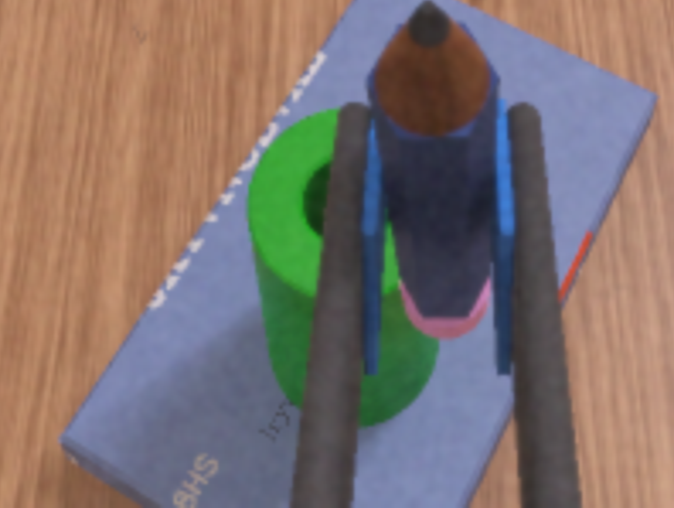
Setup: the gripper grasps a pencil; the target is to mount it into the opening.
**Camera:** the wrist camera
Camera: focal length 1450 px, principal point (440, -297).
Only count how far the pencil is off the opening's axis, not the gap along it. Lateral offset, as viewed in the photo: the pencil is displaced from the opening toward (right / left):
Right

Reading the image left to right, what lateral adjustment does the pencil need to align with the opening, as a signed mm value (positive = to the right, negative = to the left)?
-12 mm

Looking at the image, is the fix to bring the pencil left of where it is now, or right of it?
The fix is to bring it left.

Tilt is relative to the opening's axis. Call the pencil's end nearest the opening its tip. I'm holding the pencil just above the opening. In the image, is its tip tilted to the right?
Yes

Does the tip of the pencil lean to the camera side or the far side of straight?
It leans to the far side, by 9.4°.

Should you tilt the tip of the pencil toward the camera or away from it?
toward

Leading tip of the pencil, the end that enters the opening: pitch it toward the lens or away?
Toward the lens

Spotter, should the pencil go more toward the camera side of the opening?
No
